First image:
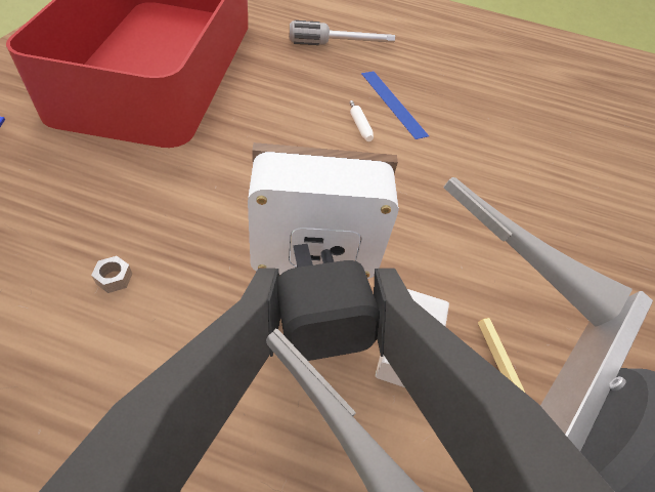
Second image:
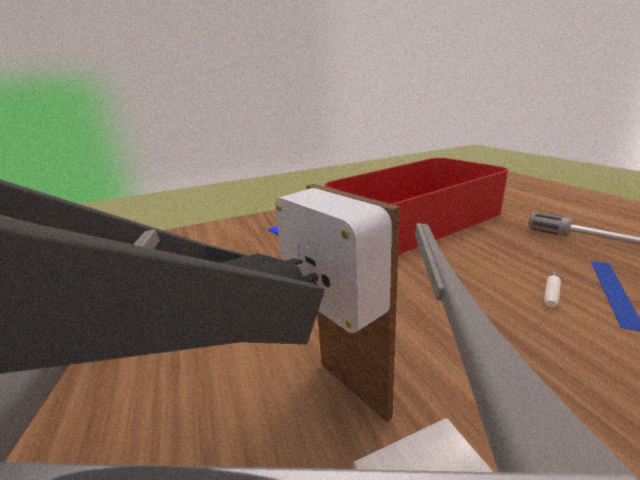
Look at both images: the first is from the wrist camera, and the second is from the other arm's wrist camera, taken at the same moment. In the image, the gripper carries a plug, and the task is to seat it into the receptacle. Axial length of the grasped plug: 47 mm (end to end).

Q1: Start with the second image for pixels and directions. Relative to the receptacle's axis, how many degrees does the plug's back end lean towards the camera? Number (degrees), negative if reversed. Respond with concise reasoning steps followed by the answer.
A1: If it were straight, the plug would be seen about 61° from end-on
It's seen about 46° from end-on
Its back end leans 61 - 46 = 15° nearer to the camera, so its tip points further from the camera
So: 15

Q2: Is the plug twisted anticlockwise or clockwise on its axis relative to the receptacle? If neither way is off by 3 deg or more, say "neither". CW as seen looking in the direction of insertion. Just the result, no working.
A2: anticlockwise

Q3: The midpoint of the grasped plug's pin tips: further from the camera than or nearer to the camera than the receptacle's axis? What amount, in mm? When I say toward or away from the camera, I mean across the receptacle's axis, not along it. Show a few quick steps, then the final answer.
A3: The second image: tip at (306, 274), receptacle at (317, 276)
The first image: tip at (312, 254), receptacle at (324, 249)
Let g be the gap along the axis, d the offset away from the second image's camera, and s the offset downward in the second image
s ≈ -3.1 mm
In the second image it looks 4.7 mm out along the axis: 0.86 g + 0.51 d + 0.01 s = 4.7
In the first image it looks -5.0 mm across the axis (right is positive): -0.87 d + 0.5 s = -5.0
Solving: g = 3.1 mm, d = 4.0 mm
So: further, 4.0 mm

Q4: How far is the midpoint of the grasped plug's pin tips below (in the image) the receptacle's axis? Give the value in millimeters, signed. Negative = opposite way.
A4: -3.1
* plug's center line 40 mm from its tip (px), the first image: (330, 325)
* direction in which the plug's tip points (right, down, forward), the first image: [-0.19, -0.66, 0.72]
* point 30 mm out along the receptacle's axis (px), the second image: (264, 302)
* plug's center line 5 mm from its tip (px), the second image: (299, 277)
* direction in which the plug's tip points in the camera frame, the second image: [0.65, -0.17, 0.74]
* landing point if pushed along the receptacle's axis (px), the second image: (311, 272)
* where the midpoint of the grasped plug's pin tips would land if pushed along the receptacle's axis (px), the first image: (312, 248)
